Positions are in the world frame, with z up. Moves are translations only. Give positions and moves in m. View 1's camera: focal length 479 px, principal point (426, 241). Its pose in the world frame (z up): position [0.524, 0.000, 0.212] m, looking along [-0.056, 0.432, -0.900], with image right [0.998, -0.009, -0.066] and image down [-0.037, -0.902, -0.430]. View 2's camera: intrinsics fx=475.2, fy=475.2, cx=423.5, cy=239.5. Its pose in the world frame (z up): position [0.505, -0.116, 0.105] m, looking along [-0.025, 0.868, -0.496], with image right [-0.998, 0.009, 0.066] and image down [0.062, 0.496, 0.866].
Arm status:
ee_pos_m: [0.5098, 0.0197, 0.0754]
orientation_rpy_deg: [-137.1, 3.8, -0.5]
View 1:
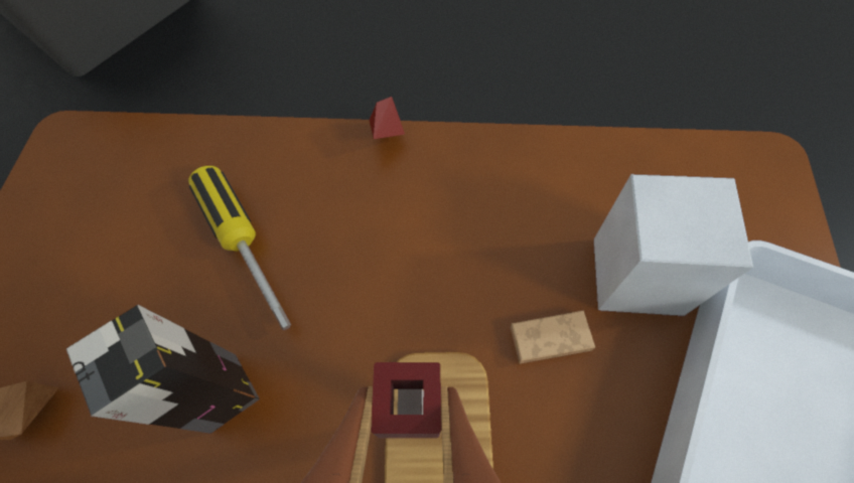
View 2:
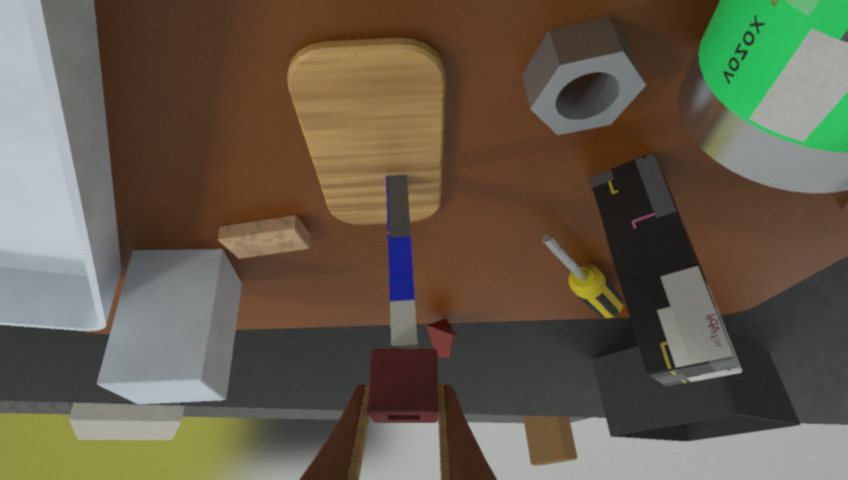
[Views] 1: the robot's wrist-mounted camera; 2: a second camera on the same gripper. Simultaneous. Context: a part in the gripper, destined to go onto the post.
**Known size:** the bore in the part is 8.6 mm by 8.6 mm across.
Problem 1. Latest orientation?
[-137.1, 3.8, -0.5]
